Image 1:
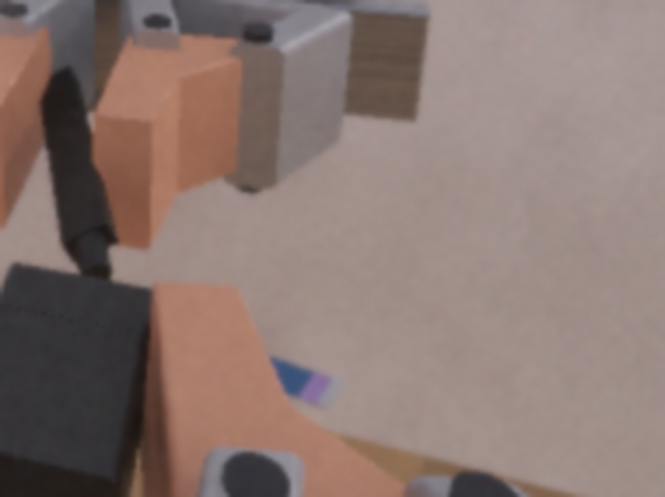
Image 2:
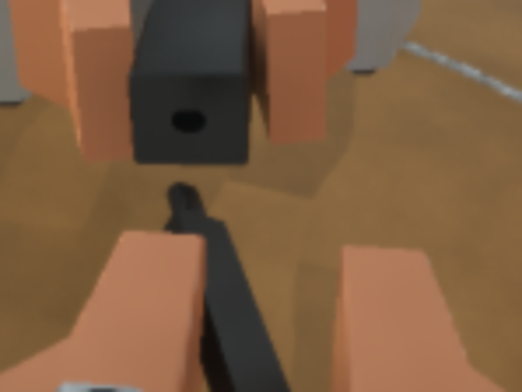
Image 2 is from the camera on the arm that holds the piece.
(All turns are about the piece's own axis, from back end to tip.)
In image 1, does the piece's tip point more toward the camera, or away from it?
Toward

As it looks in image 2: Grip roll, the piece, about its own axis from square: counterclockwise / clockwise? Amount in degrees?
27° clockwise

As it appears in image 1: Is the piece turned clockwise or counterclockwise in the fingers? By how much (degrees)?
27° counterclockwise

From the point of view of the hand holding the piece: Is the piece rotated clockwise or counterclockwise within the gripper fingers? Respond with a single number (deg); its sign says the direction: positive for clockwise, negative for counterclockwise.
+27

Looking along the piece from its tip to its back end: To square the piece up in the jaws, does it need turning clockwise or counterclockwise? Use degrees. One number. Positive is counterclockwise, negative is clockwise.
-27
